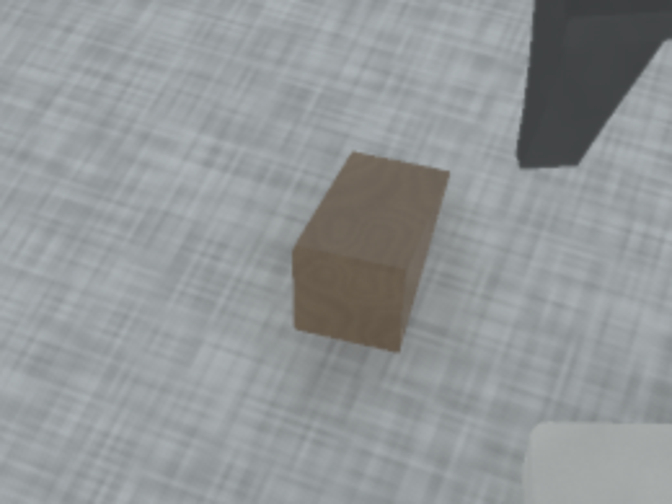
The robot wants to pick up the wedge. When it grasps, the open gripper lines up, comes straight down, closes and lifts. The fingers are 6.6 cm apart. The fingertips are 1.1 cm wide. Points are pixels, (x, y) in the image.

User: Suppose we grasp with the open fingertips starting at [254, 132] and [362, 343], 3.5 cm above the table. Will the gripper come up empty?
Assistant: Yes.
